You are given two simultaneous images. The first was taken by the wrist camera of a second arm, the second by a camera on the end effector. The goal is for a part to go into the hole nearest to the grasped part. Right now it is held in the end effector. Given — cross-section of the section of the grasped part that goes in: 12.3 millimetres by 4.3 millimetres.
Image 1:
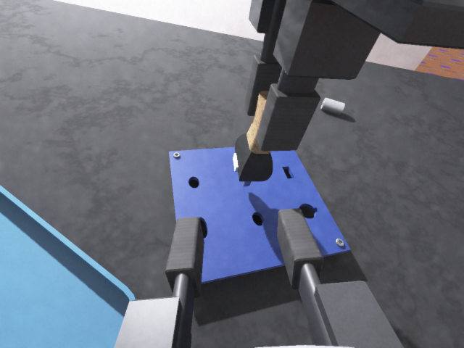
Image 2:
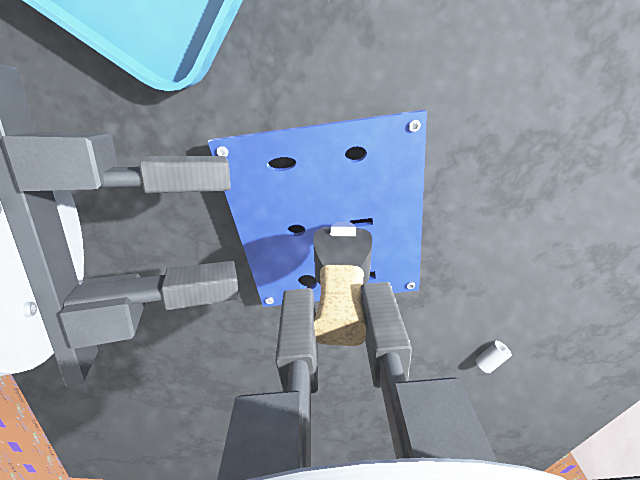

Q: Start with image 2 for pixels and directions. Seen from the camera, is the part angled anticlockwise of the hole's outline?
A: No

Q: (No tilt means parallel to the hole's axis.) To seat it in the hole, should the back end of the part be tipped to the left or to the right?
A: right

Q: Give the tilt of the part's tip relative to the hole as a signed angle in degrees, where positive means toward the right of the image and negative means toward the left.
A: +5°

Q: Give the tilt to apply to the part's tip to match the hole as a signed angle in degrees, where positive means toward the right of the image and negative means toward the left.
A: -5°

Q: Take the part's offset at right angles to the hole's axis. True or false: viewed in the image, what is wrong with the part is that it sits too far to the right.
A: False

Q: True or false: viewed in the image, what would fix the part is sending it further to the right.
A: True

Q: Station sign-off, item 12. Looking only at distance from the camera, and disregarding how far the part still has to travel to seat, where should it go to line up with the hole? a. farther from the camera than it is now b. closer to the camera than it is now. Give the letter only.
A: a
